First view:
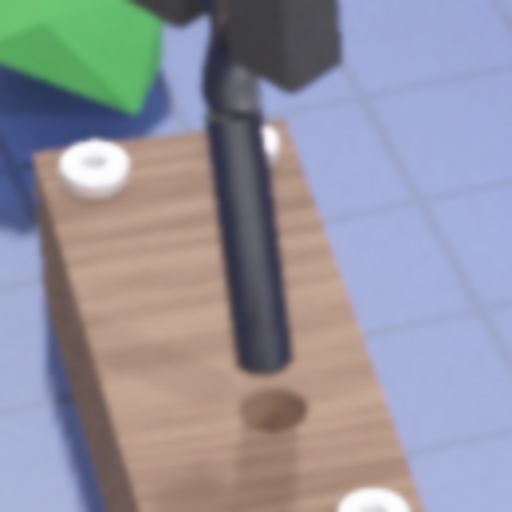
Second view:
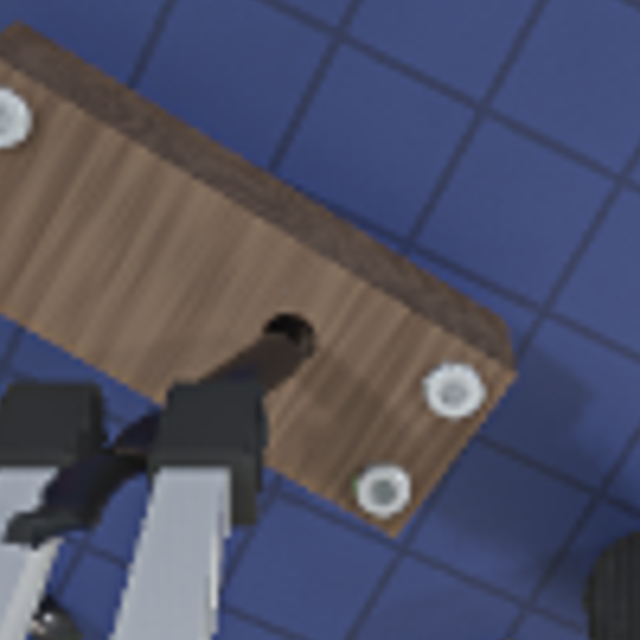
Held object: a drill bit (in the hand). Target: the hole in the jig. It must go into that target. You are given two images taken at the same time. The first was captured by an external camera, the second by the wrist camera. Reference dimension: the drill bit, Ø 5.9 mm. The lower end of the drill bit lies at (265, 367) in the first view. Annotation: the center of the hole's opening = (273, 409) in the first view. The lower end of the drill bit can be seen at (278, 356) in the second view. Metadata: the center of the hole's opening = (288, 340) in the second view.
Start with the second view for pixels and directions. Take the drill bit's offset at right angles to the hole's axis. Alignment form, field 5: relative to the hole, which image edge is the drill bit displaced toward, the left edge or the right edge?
Left edge
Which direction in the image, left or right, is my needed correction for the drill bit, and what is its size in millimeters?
Right, 0.9 mm
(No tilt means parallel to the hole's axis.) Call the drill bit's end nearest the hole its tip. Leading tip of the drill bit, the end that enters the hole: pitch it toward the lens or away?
Toward the lens
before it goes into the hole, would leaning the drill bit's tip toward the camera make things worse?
no
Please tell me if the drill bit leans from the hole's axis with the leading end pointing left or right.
Right
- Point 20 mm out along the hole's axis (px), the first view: (267, 248)
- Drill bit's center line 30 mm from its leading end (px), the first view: (229, 78)
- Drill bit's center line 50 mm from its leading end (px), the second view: (78, 500)
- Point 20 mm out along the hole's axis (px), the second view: (276, 410)
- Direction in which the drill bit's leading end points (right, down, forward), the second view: [0.27, -0.22, 0.94]
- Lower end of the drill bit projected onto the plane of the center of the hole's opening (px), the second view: (280, 340)
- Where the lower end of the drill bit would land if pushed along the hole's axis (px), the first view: (266, 405)
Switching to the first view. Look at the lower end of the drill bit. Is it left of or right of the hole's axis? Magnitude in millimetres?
Left, 0.6 mm
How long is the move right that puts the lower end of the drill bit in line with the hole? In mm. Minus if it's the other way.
+0.6
